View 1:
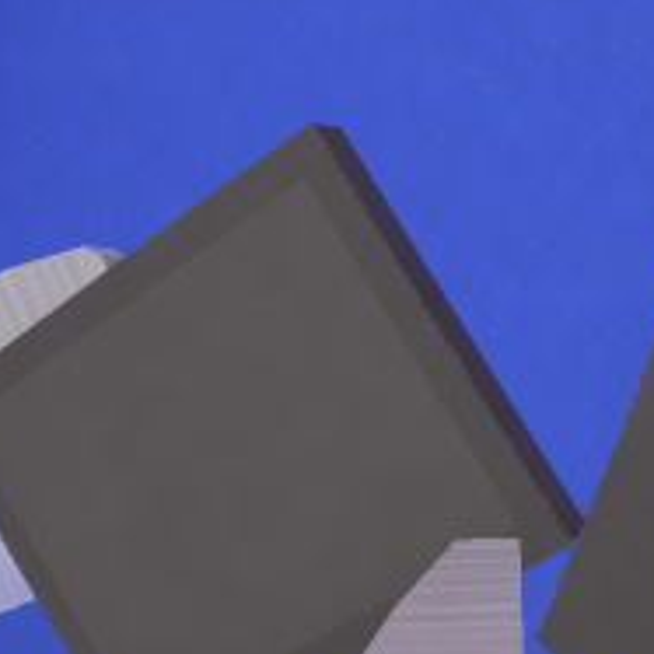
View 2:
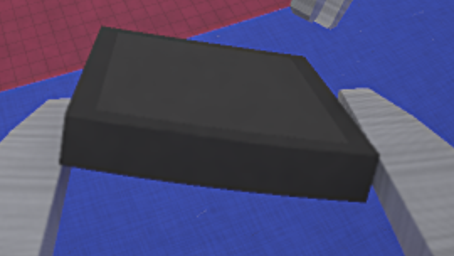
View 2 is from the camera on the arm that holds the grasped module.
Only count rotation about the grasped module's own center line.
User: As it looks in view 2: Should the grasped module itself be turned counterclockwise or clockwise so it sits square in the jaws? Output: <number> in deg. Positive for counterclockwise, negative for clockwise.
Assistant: 11
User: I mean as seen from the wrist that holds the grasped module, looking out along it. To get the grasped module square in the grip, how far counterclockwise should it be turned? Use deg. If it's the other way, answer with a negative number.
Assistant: 11
